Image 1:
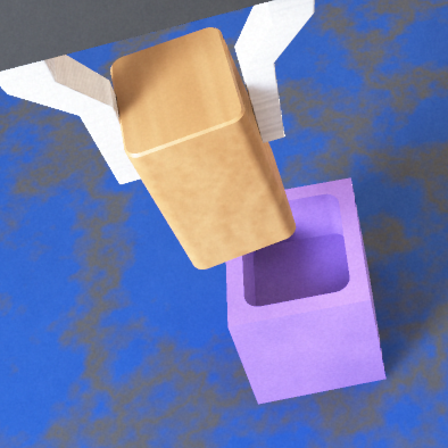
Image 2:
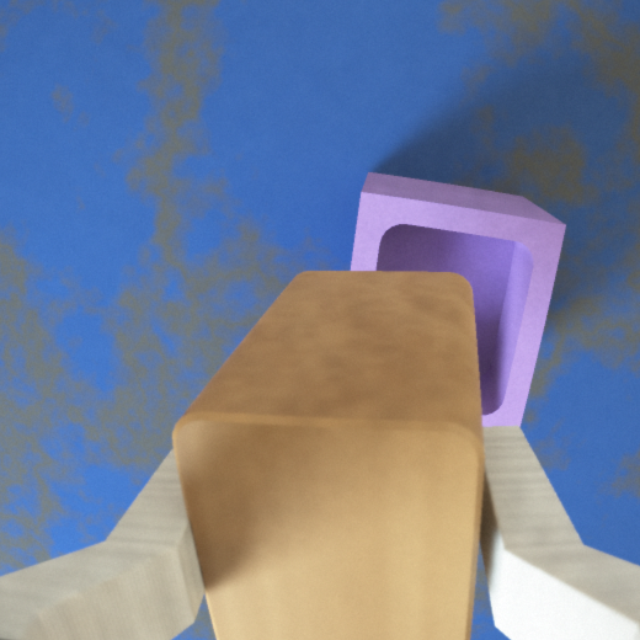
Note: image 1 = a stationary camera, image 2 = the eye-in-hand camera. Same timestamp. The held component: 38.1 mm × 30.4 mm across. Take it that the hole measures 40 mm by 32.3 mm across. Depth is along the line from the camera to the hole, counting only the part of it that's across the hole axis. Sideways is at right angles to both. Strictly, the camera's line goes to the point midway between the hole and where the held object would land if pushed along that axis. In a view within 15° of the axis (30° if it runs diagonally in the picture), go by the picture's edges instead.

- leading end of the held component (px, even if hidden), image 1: (234, 205)
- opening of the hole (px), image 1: (293, 247)
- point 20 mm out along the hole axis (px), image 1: (282, 206)
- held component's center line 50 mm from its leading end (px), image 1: (175, 88)
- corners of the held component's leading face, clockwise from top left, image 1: (176, 178), (268, 145), (296, 234), (197, 272)
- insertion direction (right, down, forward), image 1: [0.06, 0.71, 0.70]
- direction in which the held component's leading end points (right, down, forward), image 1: [0.14, 0.66, 0.74]
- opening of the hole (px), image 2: (445, 324)
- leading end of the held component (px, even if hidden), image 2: (381, 376)
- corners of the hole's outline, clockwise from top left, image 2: (383, 220), (537, 244), (499, 418), (357, 399)
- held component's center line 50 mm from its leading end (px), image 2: (331, 573)
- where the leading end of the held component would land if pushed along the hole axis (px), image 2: (383, 326)
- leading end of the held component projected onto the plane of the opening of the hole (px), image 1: (253, 260)

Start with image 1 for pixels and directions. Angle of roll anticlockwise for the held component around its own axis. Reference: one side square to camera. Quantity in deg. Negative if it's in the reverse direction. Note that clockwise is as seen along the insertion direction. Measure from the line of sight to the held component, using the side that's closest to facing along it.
-9

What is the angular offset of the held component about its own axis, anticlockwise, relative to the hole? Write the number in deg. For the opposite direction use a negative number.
+9

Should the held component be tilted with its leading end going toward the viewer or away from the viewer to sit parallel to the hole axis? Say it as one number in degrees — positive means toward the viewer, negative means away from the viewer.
+2

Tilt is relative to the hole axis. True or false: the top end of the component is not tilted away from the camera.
True

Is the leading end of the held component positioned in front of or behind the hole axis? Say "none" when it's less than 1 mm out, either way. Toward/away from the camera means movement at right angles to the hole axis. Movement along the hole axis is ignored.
none

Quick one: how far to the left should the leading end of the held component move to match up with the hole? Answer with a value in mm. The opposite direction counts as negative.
-13.1

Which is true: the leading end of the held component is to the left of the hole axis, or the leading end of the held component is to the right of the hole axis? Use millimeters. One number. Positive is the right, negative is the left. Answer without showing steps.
-13.1

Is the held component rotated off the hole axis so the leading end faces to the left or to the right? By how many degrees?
right, 6 degrees

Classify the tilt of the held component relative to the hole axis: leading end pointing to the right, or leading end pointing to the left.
right
